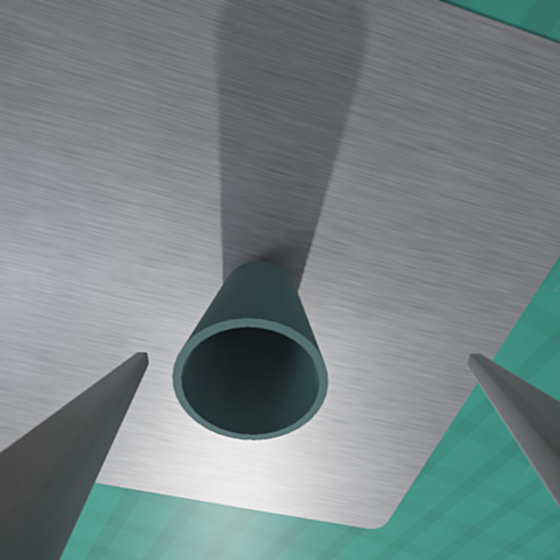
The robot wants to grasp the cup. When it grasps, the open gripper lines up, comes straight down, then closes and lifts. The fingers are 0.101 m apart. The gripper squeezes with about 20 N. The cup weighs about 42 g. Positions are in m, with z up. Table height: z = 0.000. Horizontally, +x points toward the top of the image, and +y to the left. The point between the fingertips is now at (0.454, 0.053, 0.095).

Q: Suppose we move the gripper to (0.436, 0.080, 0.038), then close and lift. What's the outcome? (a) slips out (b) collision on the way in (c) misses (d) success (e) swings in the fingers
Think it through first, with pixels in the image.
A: Open fingertips: (136, 314) and (348, 315)
Their height above the table: 0.038 m
Way in: clear.
The fingers overlap it by 0.038 m from their tips.
Width at the pads: 0.058 m
Once gripped, the pads press on it about 10° from head-on.
Weight: about 42 g
Center of mass: (256, 329), 0.010 m horizontally from the middle of where it's gripped
The pads can hold that.
Answer: d

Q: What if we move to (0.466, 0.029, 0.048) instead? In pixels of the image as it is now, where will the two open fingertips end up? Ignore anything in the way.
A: (238, 265) and (478, 266)

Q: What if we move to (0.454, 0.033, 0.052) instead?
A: (231, 293) and (469, 294)

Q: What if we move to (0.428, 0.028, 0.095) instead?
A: (233, 419) and (524, 419)

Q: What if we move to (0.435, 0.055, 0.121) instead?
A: (120, 476) and (490, 477)

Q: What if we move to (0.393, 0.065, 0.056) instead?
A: (169, 410) and (378, 410)

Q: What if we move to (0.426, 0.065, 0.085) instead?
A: (137, 401) and (407, 402)

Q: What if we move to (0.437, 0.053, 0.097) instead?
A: (155, 405) and (459, 406)

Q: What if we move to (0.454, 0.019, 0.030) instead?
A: (264, 272) and (475, 273)
